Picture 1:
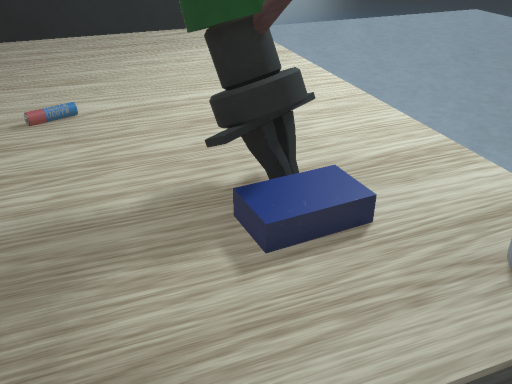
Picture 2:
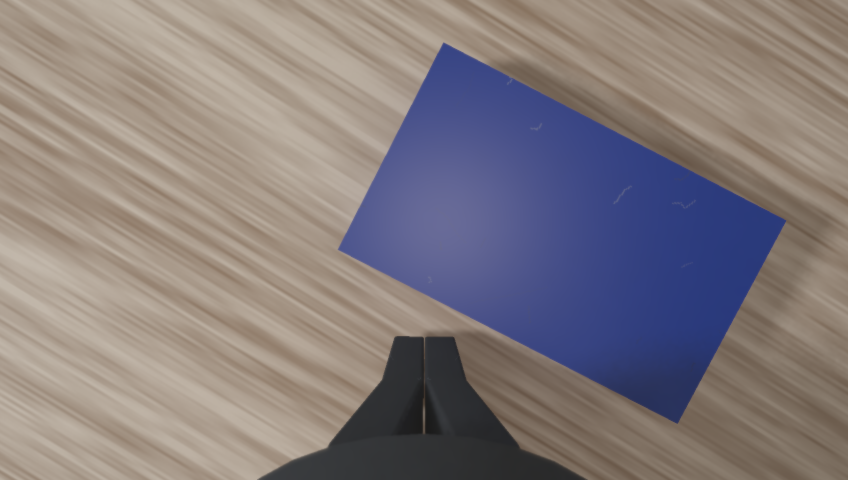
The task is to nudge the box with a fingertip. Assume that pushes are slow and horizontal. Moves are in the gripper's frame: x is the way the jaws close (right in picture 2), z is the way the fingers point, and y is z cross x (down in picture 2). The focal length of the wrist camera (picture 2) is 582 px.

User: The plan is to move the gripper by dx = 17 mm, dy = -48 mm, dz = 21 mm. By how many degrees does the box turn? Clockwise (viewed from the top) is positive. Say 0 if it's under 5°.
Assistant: 44

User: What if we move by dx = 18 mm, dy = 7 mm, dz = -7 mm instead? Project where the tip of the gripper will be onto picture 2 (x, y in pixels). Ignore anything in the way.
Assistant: (494, 407)

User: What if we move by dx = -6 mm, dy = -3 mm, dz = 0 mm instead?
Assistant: (399, 357)
